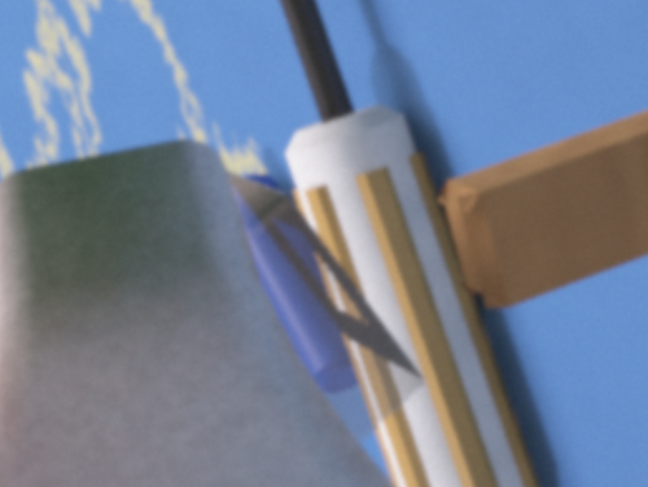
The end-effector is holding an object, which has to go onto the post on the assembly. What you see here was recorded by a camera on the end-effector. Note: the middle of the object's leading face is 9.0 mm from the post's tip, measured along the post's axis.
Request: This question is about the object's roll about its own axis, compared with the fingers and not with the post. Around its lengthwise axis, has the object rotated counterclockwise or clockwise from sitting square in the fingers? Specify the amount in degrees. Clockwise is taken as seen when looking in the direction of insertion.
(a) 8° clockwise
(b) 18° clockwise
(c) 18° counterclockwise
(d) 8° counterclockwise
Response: c
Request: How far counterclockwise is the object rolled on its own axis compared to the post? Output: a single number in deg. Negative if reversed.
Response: 0
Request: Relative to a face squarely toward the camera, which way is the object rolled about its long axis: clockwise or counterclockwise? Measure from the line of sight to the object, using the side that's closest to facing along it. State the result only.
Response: clockwise
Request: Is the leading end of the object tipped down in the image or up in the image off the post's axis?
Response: up
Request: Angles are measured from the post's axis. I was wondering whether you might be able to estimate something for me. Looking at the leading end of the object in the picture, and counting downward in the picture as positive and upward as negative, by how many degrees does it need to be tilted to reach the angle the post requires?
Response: +20°
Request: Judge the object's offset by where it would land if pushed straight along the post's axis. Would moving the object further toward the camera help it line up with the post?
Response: Yes
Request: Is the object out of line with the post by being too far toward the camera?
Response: No
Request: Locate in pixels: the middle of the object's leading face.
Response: (318, 270)
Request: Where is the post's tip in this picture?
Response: (463, 248)
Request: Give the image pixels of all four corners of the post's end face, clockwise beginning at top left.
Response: (434, 187), (464, 199), (493, 311), (462, 296)
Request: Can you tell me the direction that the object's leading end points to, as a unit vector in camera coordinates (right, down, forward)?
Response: [0.77, -0.61, 0.20]
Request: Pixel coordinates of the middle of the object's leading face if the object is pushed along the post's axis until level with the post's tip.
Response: (423, 232)
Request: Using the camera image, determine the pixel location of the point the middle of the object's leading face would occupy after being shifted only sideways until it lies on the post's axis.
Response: (354, 288)
